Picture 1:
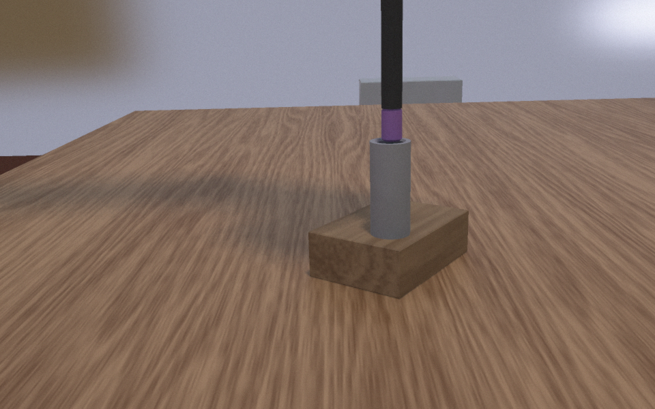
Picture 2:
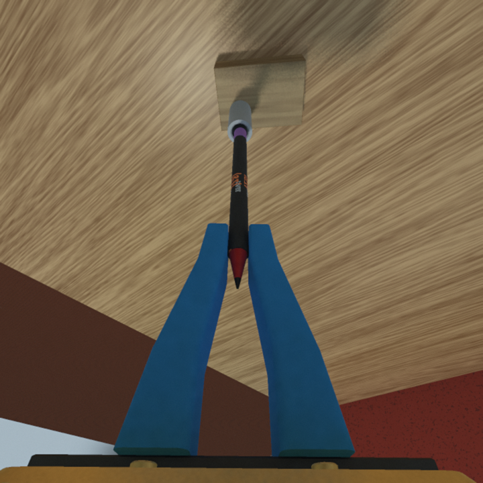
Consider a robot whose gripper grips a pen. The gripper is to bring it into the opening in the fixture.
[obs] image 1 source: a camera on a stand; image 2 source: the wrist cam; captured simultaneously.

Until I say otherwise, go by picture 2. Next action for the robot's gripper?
It's lined up and straight, so guide it straight in.
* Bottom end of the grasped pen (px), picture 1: (391, 140)
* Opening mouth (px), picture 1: (390, 140)
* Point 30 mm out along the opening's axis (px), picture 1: (390, 72)
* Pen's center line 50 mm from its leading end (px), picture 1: (391, 23)
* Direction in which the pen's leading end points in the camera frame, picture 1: [0.03, 0.96, 0.28]
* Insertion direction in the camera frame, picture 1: [0.03, 0.96, 0.28]
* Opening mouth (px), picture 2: (239, 132)
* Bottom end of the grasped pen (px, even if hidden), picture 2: (240, 133)
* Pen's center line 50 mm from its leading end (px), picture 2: (239, 166)
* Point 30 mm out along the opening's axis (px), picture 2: (239, 150)
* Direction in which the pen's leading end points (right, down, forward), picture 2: [0.00, -0.68, 0.74]
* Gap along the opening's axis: 0 mm
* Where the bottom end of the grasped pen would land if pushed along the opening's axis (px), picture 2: (240, 133)
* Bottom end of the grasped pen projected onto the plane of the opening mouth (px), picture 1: (391, 140)
